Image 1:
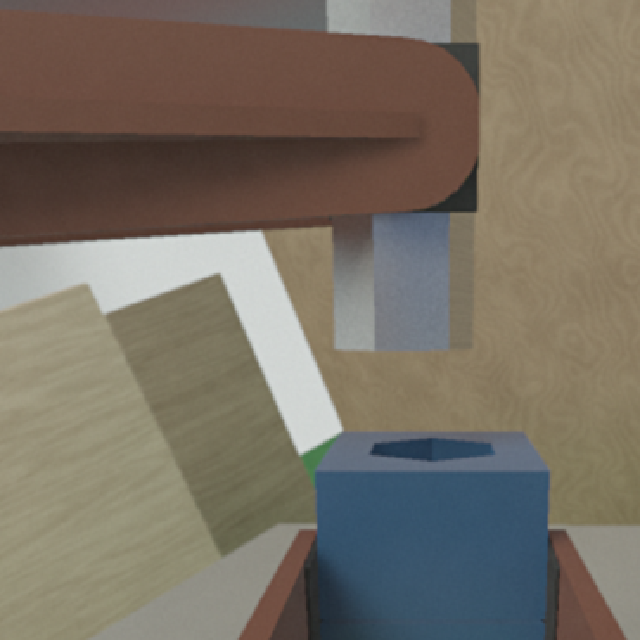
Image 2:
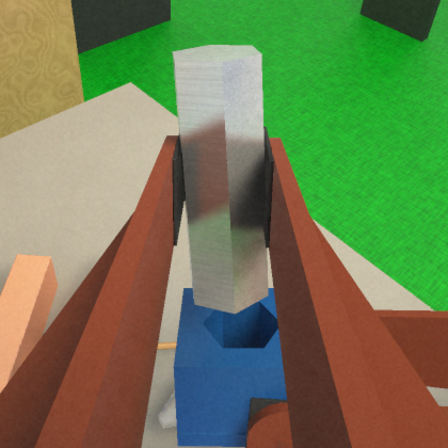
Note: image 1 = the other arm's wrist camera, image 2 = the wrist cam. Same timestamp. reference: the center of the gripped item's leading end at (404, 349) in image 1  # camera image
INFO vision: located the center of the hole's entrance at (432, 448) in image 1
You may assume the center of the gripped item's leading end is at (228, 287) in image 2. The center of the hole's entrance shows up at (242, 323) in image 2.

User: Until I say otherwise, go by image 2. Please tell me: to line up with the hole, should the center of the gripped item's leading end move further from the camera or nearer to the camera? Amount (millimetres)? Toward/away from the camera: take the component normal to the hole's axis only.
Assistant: 4 mm further
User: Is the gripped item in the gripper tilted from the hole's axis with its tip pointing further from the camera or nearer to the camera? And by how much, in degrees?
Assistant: 0°
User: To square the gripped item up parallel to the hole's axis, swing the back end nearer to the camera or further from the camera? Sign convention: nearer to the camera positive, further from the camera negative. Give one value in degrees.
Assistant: 0
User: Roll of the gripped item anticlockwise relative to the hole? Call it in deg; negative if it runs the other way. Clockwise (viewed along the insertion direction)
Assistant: -22
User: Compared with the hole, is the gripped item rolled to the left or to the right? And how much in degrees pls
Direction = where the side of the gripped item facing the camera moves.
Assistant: 22° left
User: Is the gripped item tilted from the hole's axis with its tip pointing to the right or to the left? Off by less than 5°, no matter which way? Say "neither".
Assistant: neither
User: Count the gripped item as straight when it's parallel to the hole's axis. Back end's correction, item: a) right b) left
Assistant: a
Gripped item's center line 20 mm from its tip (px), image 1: (404, 213)
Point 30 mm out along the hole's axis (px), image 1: (432, 246)
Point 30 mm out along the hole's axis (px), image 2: (242, 227)
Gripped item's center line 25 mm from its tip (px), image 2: (223, 200)
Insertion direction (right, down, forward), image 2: [0.02, 0.95, 0.32]
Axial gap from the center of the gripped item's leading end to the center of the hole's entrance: 15 mm
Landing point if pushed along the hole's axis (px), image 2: (229, 334)
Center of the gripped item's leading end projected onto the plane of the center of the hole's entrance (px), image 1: (405, 444)
